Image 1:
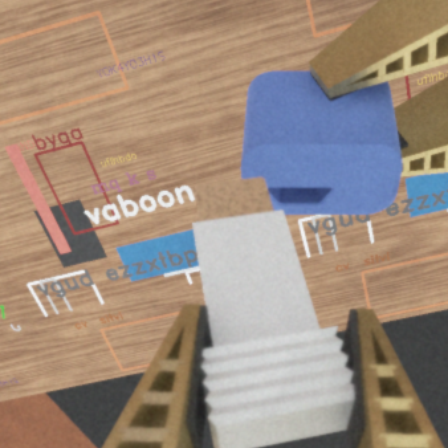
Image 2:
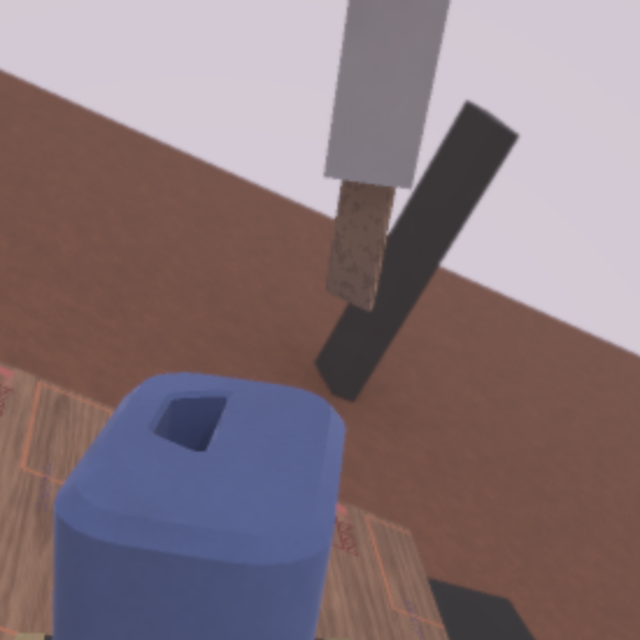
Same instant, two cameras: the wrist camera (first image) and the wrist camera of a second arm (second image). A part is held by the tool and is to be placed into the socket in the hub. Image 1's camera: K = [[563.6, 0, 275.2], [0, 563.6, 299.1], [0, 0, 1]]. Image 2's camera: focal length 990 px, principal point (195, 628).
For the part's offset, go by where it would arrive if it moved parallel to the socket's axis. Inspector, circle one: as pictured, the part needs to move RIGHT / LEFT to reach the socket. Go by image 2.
Left
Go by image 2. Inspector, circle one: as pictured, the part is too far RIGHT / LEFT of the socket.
Right
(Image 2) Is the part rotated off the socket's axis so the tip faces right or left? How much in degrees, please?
0°
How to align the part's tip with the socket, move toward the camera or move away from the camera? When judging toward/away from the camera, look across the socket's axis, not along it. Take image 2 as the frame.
toward
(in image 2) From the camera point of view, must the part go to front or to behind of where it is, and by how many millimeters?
To front, 15 mm
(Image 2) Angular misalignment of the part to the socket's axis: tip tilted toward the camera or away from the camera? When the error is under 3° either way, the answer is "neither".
away
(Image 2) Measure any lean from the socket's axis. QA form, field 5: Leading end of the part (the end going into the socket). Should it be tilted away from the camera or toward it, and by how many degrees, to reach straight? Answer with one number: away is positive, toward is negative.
-13°
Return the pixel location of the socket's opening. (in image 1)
(299, 196)
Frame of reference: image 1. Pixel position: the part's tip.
(229, 189)
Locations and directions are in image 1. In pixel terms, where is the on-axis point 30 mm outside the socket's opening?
(299, 289)
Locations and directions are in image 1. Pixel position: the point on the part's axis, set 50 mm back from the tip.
(274, 380)
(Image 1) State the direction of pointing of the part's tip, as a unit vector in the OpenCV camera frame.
[-0.21, -0.79, 0.58]
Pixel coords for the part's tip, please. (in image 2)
(354, 273)
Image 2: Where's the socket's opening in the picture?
(190, 415)
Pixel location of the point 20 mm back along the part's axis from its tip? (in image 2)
(391, 61)
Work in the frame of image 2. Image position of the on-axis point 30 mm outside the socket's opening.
(220, 67)
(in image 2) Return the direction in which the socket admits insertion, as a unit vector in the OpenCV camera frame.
[-0.09, 0.84, 0.54]
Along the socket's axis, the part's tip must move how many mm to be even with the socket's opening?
12 mm
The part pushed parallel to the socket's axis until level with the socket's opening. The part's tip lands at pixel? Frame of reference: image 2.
(336, 383)
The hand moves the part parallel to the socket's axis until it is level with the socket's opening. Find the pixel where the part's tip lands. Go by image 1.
(233, 155)
